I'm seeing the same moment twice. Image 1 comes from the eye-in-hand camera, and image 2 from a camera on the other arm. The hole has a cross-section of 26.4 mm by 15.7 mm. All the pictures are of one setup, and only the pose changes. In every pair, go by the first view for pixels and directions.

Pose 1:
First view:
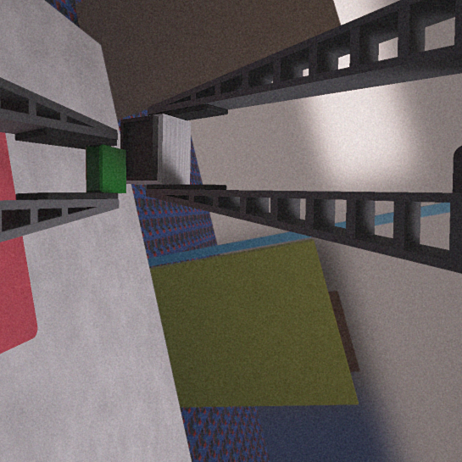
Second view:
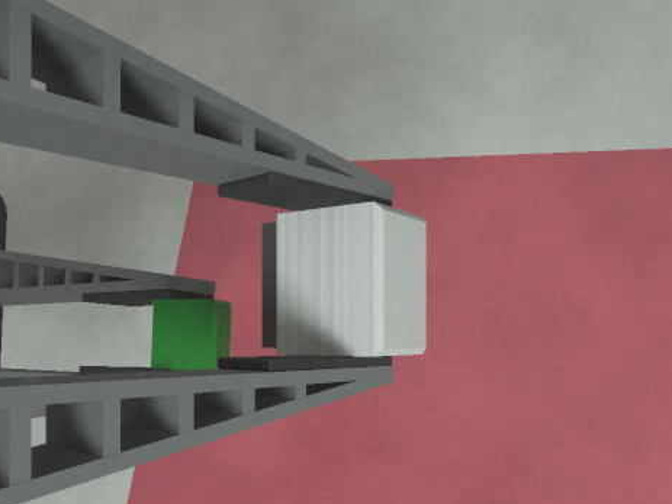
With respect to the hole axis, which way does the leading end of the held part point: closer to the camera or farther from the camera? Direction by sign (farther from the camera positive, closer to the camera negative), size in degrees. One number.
+10

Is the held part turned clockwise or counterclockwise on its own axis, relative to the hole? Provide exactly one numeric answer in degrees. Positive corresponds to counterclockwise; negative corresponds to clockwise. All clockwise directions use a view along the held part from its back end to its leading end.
+2

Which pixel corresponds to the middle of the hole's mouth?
[135, 148]

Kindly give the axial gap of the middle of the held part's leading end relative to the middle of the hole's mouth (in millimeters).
17.8

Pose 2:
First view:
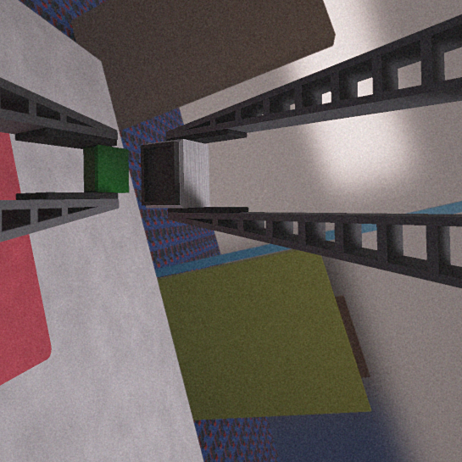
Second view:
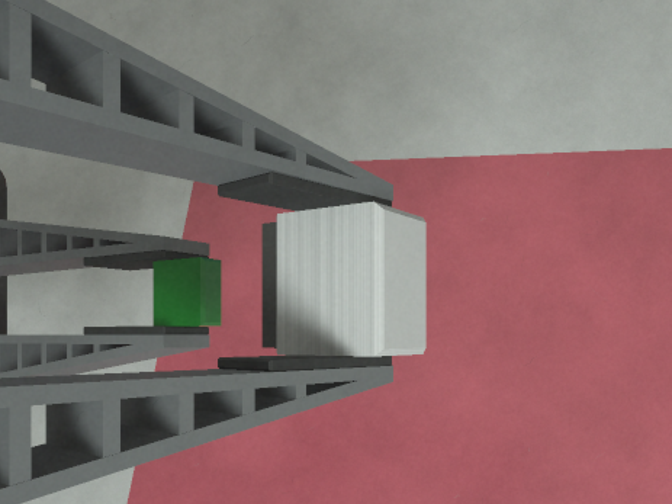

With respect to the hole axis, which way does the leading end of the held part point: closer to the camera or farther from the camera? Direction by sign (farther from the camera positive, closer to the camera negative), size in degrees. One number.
0

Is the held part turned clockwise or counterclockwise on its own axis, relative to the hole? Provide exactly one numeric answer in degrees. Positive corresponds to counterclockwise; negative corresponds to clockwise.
0

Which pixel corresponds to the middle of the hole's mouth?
[157, 174]

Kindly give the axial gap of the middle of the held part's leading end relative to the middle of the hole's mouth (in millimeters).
26.5

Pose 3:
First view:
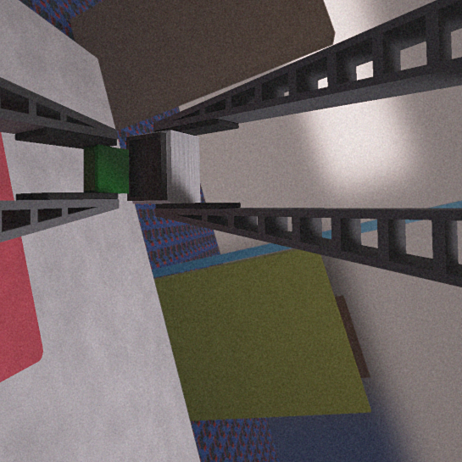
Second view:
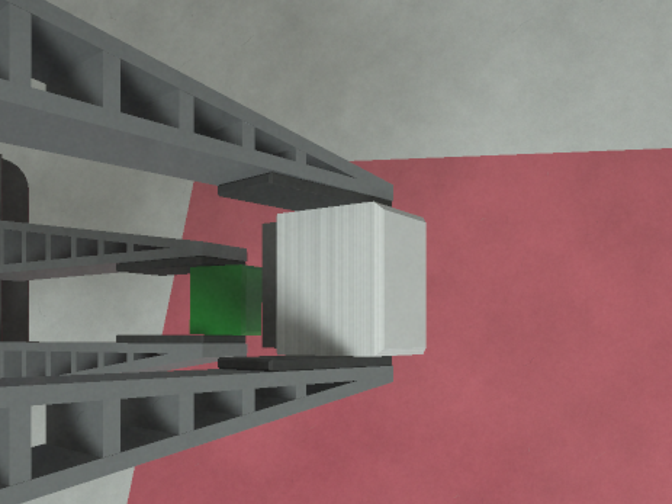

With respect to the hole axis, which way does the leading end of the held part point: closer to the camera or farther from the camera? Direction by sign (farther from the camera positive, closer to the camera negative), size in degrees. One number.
0

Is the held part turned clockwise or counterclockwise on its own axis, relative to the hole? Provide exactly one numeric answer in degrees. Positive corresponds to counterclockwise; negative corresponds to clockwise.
0

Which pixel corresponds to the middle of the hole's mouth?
[143, 167]

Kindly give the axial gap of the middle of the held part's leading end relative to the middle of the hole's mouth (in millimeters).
13.0
